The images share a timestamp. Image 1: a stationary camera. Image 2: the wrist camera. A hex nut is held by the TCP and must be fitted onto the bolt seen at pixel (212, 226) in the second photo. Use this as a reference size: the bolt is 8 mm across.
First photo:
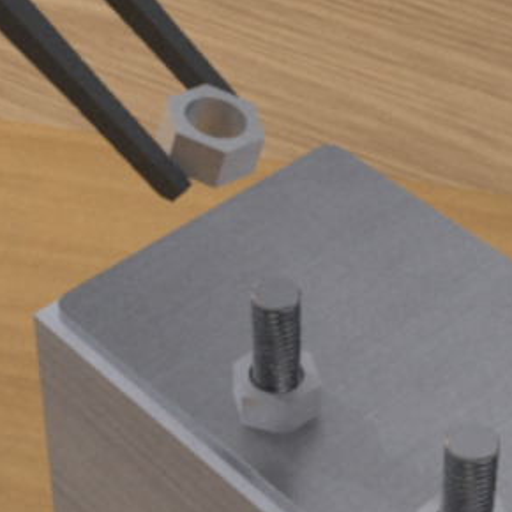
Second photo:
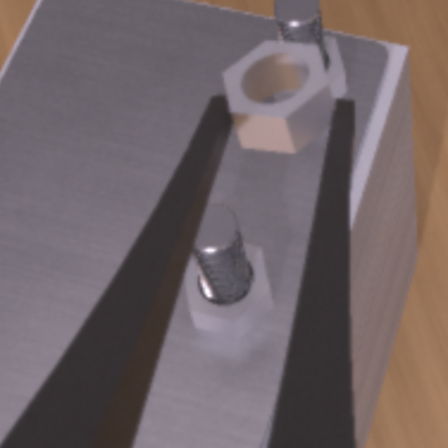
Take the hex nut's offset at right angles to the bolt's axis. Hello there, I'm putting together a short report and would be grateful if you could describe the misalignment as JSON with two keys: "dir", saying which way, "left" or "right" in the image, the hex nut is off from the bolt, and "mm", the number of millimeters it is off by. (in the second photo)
{"dir": "right", "mm": 13.3}
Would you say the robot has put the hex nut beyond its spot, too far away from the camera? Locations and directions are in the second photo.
No
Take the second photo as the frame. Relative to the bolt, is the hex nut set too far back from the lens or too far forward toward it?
Too far forward toward the lens, 6.2 mm.
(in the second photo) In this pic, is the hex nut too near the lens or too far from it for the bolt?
Too near
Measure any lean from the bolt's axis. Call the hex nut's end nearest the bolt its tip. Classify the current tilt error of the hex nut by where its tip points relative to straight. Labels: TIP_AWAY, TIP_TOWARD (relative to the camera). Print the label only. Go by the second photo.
TIP_TOWARD
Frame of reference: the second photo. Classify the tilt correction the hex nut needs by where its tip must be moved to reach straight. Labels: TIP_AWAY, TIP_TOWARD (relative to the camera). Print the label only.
TIP_AWAY
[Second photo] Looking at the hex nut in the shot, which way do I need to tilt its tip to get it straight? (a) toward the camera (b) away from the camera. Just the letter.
b
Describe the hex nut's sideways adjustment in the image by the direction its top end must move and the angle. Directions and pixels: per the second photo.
Right, 4°
